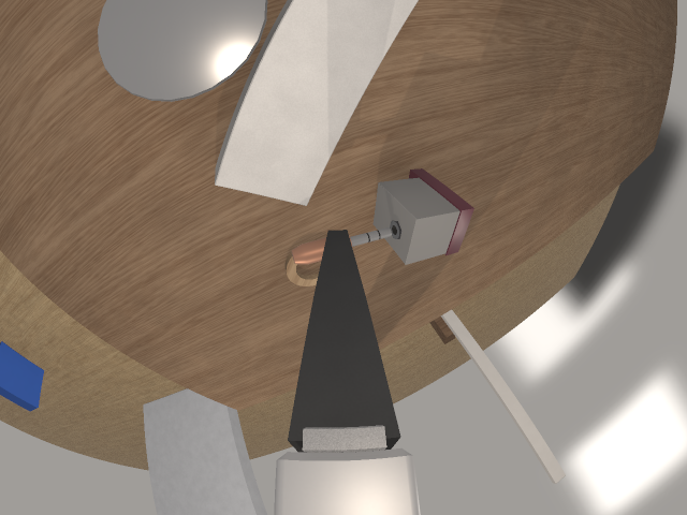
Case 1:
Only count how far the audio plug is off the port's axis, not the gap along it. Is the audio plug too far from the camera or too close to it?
Too far from the camera, by 2.3 mm.
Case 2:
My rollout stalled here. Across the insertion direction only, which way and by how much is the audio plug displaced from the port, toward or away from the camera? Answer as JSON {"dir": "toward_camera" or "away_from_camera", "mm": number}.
{"dir": "away_from_camera", "mm": 2.3}
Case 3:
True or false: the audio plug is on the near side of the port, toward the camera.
False
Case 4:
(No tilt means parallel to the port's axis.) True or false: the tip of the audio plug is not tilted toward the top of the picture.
False
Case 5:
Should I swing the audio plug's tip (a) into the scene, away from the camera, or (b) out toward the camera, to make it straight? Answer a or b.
a
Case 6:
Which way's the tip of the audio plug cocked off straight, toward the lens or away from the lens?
Toward
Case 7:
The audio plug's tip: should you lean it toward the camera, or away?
away
